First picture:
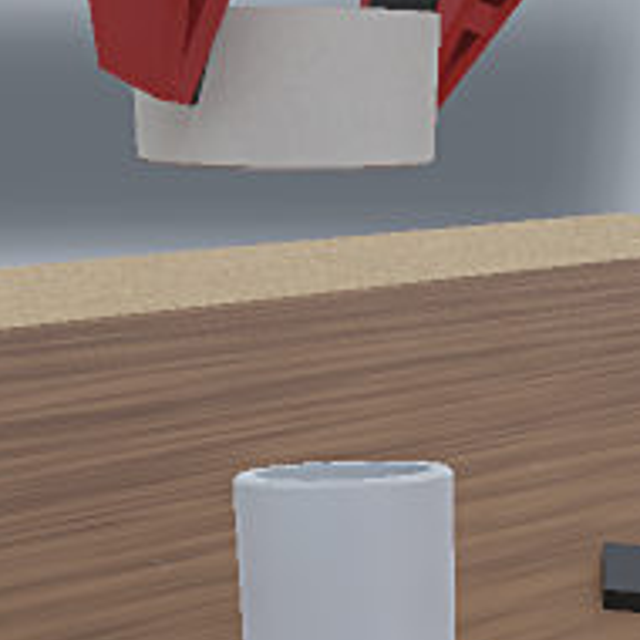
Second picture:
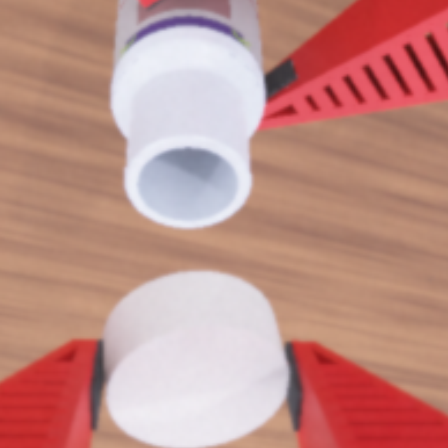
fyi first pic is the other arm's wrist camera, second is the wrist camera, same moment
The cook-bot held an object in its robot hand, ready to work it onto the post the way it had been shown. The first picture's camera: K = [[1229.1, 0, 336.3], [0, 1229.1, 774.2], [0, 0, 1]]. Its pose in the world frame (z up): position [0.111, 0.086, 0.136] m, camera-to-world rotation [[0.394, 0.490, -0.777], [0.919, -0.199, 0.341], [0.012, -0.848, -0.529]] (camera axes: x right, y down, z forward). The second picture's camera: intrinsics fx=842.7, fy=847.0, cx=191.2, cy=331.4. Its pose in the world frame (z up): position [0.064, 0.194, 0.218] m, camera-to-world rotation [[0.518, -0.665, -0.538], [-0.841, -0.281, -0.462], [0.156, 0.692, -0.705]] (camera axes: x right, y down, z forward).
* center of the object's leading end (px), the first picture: [286, 159]
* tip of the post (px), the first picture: [342, 470]
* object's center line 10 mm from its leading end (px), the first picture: [285, 35]
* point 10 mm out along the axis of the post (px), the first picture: [339, 364]
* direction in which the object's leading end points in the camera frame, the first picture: [-0.01, 0.87, 0.50]
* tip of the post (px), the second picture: [187, 185]
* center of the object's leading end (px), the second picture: [189, 335]
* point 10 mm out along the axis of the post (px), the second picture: [187, 228]
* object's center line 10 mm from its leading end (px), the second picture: [197, 383]
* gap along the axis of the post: 28.4 mm
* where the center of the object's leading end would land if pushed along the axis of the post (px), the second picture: [189, 206]
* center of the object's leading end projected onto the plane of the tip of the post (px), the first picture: [301, 470]
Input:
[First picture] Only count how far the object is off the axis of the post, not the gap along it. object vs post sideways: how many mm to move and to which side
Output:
4.2 mm, right
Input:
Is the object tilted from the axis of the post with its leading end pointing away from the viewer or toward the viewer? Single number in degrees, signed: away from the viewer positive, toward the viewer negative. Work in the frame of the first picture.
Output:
11
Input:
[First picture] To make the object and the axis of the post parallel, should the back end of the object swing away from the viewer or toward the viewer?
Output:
away
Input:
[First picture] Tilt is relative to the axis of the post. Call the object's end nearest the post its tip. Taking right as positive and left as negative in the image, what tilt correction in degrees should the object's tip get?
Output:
3°
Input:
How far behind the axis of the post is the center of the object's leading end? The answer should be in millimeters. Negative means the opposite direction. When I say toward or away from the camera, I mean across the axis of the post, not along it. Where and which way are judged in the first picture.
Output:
2.8
